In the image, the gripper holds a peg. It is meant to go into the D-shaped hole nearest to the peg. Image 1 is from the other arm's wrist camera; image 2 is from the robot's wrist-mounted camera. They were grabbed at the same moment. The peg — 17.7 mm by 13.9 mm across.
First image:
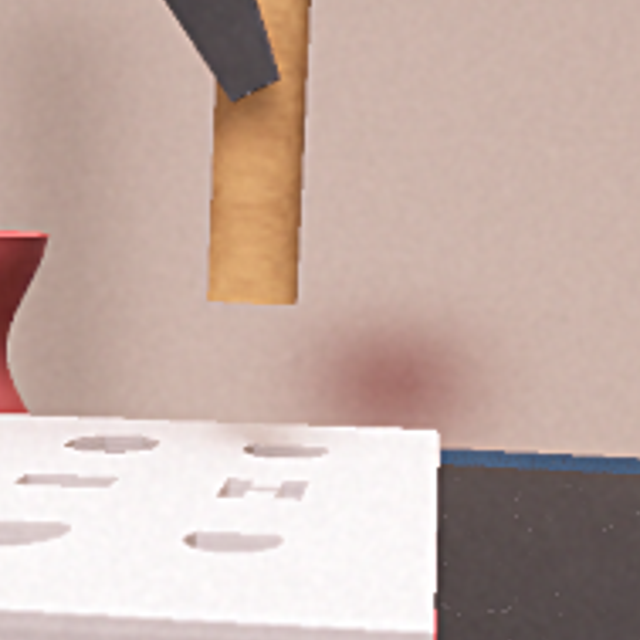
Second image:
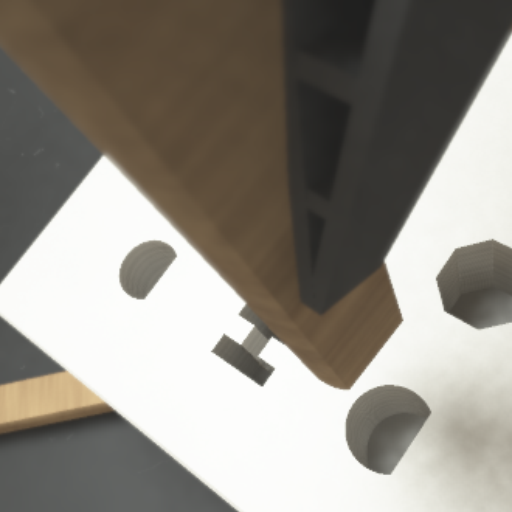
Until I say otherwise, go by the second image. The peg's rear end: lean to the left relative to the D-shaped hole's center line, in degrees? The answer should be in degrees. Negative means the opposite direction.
-2
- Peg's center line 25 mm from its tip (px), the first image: (257, 172)
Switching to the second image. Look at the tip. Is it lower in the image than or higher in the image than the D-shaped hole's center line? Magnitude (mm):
Higher, 9.0 mm
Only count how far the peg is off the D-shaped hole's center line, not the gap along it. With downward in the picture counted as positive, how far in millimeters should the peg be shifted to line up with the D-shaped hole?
+9.0 mm
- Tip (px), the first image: (252, 301)
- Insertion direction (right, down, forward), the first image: [-0.02, 0.98, 0.19]
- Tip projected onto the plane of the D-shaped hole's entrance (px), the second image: (380, 385)
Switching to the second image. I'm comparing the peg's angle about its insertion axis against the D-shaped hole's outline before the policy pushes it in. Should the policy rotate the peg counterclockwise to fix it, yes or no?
Yes.
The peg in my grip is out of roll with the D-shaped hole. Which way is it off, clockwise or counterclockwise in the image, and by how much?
Clockwise, by 4°.
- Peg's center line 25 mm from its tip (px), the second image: (322, 286)
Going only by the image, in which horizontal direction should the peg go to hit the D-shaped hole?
Rightward
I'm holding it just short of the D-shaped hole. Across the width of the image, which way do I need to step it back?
To the right.
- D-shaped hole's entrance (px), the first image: (286, 450)
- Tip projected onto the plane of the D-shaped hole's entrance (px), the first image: (250, 455)
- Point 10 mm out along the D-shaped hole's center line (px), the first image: (286, 402)
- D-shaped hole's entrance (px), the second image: (389, 428)
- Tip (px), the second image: (352, 337)
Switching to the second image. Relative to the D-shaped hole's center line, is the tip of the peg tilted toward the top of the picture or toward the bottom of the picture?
Up
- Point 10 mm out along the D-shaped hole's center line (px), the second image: (381, 418)
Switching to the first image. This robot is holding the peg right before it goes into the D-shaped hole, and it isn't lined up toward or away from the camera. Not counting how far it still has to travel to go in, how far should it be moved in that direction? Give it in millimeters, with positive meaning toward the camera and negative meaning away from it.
-5.5 mm
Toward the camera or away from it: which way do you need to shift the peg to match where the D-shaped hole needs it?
Away
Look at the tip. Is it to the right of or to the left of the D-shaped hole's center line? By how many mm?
Left, 7.3 mm
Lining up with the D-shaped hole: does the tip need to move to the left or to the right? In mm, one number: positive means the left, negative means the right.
-7.3
